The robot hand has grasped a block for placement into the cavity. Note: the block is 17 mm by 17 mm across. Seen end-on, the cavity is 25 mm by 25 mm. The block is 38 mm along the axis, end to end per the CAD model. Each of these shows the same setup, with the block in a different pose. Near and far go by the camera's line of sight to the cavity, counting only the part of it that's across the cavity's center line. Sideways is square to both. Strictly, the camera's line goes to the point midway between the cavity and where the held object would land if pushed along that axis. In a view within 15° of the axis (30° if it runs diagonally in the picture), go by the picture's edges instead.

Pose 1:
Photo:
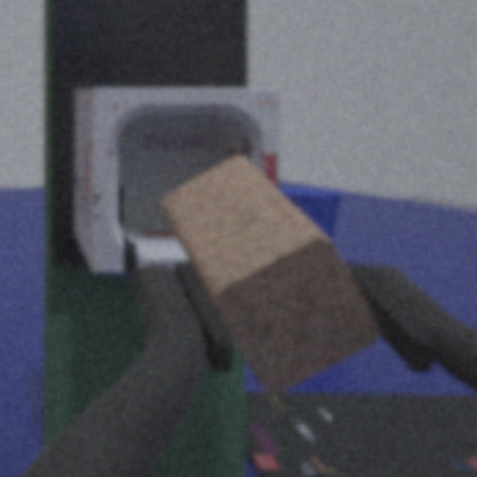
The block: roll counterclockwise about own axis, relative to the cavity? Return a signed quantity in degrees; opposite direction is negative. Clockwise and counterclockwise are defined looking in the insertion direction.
+31
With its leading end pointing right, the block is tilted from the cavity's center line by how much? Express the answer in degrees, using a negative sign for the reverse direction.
-1
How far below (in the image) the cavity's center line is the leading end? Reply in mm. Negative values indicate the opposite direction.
+5.0

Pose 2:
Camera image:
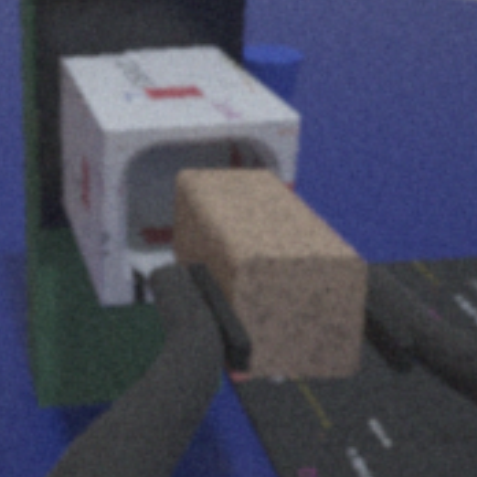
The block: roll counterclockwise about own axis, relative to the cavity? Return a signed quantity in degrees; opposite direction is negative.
-2
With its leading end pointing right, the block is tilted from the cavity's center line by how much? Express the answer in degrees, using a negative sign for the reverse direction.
0

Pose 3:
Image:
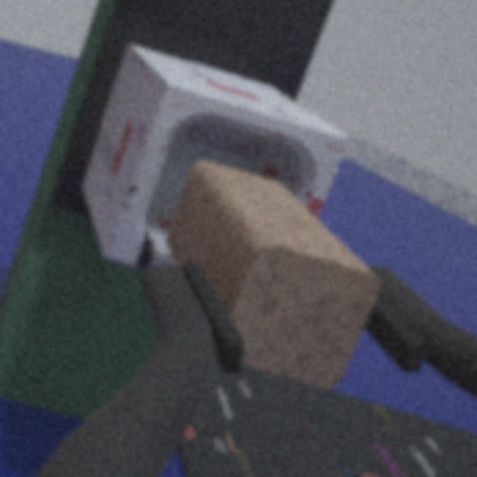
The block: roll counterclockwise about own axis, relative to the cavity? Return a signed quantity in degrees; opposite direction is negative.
0
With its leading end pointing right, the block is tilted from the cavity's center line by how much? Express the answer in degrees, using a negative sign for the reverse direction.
0
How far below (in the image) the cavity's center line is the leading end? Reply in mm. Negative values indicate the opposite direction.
+1.2

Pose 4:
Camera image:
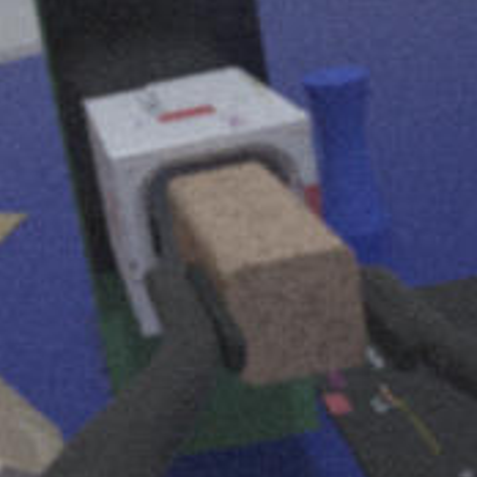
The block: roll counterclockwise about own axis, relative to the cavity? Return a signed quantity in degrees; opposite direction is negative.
0
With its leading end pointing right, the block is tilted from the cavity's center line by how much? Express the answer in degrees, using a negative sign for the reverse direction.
0
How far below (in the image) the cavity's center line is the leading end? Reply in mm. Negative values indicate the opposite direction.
-2.3

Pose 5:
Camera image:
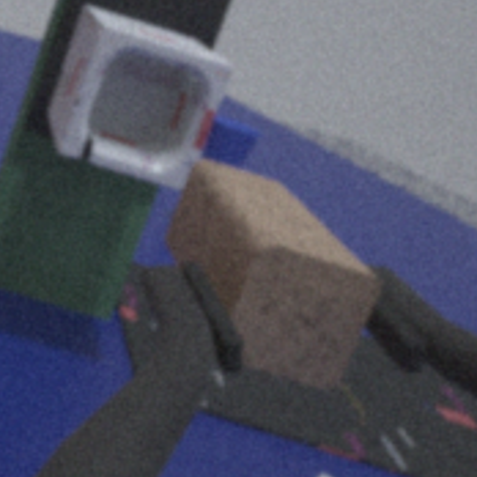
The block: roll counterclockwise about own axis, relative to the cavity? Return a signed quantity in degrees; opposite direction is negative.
0
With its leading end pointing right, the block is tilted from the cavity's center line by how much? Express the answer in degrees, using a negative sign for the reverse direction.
0
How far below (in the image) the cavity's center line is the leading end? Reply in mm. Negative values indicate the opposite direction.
+3.2

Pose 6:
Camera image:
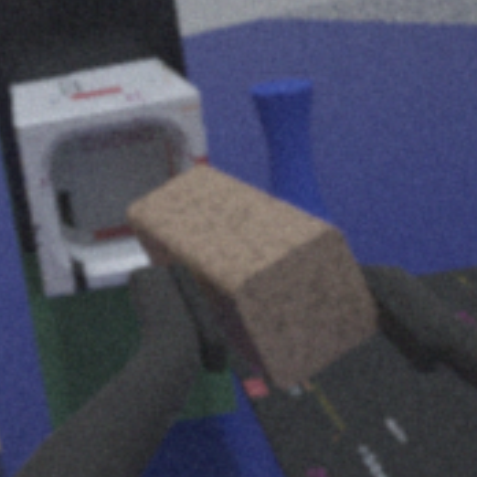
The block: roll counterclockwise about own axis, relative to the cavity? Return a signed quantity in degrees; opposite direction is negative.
+17
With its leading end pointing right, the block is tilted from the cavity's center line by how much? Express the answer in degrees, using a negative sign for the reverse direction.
-12
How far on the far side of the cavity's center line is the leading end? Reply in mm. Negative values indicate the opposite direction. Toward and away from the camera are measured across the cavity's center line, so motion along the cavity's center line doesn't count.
+5.6

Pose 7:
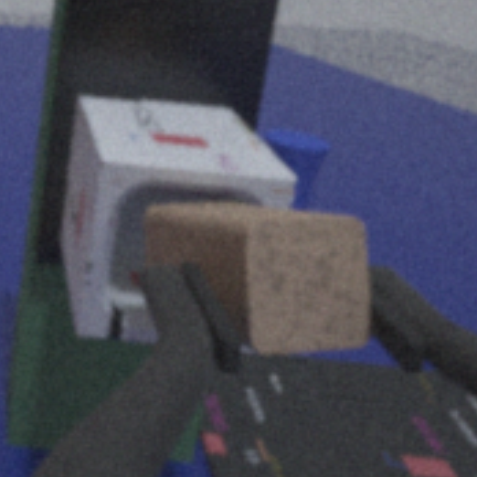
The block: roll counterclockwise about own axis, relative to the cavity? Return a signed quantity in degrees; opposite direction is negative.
+6
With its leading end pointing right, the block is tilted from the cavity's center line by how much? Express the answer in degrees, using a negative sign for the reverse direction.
-18
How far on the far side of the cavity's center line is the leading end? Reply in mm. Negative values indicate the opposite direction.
-2.4

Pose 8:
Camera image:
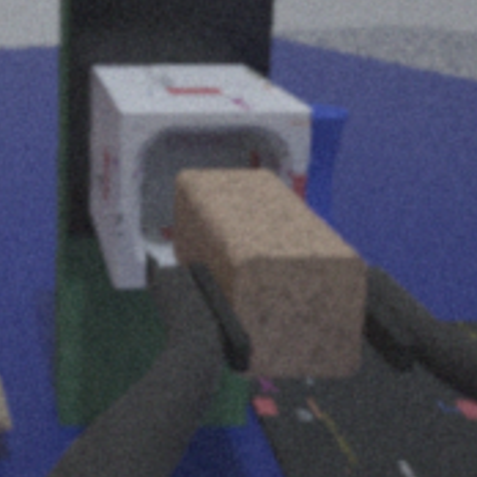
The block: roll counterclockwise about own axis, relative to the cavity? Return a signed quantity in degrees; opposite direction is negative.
0
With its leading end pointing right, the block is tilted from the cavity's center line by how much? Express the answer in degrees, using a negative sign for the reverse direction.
0
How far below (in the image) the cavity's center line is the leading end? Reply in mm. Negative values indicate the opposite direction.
0.0
